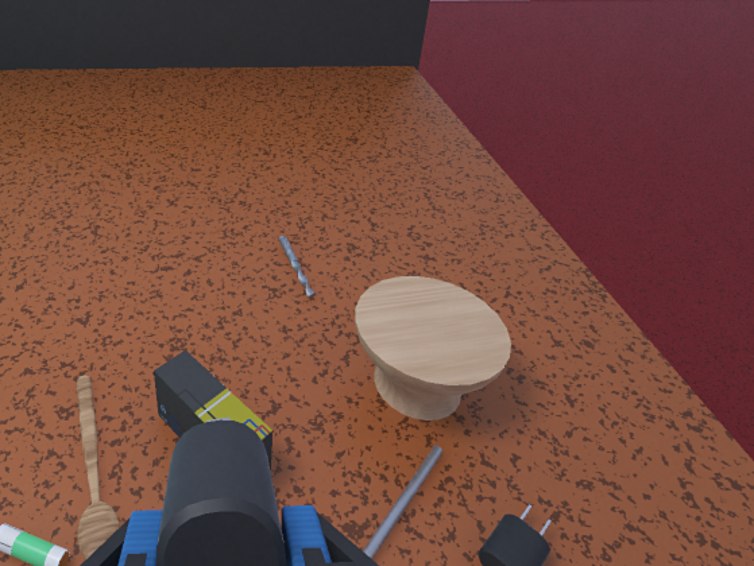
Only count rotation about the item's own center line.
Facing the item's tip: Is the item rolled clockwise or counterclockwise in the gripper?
clockwise
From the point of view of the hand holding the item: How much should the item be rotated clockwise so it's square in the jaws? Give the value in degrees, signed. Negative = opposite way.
6
